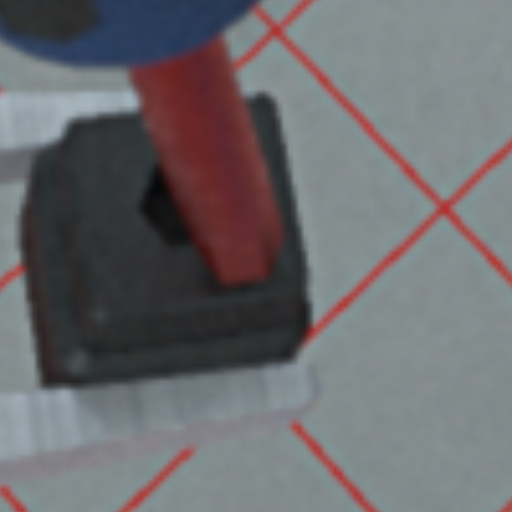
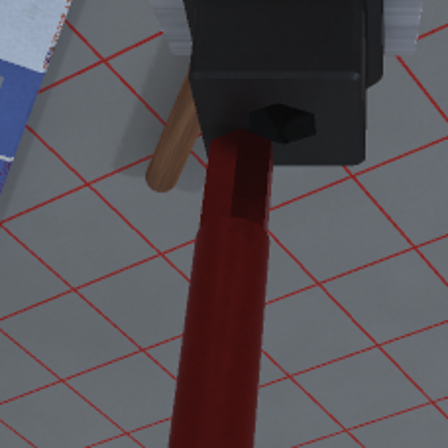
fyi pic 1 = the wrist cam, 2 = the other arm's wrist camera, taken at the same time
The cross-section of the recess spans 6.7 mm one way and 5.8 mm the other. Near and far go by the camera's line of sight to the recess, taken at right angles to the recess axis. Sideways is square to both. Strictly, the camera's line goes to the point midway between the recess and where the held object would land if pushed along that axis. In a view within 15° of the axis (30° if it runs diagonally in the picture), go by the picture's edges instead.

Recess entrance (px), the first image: [186, 202]
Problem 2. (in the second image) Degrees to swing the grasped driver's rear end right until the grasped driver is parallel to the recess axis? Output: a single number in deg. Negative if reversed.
1
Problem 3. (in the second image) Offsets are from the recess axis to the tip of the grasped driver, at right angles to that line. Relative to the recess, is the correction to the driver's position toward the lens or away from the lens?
Toward the lens
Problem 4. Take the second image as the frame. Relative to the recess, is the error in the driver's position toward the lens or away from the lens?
Away from the lens
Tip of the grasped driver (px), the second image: [242, 149]
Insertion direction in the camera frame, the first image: [-0.12, 0.50, 0.85]
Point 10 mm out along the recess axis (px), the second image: [274, 231]
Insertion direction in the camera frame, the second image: [0.00, -0.82, 0.58]
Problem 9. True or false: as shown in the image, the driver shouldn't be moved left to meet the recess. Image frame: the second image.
True
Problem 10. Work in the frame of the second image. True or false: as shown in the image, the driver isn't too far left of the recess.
False
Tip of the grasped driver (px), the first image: [241, 244]
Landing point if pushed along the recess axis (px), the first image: [240, 247]
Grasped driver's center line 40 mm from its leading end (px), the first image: [174, 51]
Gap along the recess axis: 0.7 mm
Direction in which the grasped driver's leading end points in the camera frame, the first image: [0.10, 0.48, 0.87]
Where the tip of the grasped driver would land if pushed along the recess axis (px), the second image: [243, 142]
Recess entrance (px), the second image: [280, 124]
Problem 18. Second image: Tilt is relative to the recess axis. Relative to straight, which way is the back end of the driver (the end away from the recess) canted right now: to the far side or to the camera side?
Camera side
